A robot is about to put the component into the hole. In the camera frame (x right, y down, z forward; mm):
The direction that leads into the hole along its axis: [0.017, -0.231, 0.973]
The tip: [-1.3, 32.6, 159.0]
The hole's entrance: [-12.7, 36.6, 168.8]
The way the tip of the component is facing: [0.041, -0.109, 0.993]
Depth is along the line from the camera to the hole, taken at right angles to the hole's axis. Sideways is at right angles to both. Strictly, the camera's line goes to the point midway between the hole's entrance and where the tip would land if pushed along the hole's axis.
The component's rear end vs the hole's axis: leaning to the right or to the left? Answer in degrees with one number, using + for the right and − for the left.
-2
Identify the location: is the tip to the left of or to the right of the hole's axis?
Right
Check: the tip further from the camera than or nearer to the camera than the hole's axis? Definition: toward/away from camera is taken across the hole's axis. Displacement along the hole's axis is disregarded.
Nearer
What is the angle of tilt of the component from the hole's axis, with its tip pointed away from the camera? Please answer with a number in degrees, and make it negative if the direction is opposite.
7
